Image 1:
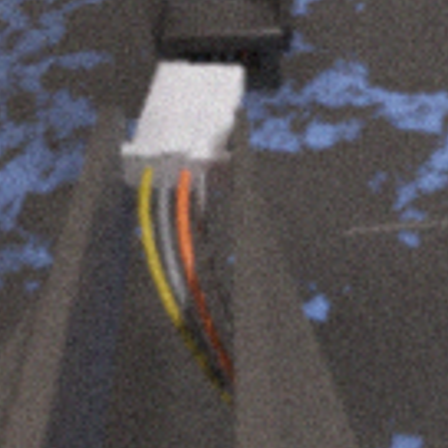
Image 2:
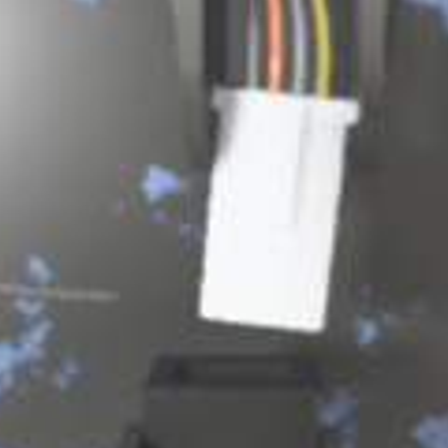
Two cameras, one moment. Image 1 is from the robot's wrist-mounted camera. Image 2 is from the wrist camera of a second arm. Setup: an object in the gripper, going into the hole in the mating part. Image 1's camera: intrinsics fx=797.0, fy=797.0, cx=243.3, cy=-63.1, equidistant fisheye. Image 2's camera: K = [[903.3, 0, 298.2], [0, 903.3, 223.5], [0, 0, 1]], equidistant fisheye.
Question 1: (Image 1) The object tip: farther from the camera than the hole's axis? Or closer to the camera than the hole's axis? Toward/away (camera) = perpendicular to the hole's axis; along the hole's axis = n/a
closer
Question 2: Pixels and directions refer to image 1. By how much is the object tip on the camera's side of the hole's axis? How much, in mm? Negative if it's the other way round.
+1
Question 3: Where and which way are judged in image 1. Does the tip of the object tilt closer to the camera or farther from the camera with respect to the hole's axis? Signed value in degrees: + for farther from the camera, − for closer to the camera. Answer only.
+0.3
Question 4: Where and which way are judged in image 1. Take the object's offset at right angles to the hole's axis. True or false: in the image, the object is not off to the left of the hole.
False
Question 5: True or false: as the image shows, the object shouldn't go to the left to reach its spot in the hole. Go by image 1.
True
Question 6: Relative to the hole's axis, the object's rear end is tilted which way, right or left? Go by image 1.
left
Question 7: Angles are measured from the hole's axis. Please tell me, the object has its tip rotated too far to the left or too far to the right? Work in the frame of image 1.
Too far to the right.
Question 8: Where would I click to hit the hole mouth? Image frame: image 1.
(222, 64)
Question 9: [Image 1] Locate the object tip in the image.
(201, 78)
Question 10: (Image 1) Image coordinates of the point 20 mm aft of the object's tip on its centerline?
(181, 153)
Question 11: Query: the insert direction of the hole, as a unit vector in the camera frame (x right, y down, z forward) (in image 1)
[-0.02, -0.37, 0.93]
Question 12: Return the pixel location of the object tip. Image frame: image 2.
(262, 317)
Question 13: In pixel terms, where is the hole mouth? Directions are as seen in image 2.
(234, 371)
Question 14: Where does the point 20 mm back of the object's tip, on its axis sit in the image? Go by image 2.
(282, 135)
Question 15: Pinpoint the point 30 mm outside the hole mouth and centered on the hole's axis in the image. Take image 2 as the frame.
(230, 104)
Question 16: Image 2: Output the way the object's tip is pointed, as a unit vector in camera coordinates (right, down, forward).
[-0.11, 0.97, 0.21]
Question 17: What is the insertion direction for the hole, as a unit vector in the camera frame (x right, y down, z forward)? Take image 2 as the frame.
[0.00, 0.98, 0.20]
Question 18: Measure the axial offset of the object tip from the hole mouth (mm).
7 mm
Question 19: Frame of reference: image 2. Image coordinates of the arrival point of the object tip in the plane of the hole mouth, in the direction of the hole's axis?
(263, 377)
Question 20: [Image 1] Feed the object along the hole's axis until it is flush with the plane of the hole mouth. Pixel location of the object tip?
(202, 56)
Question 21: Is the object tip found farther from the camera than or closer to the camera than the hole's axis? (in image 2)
closer
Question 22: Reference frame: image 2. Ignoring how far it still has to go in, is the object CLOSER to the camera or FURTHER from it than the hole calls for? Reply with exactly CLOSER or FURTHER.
CLOSER
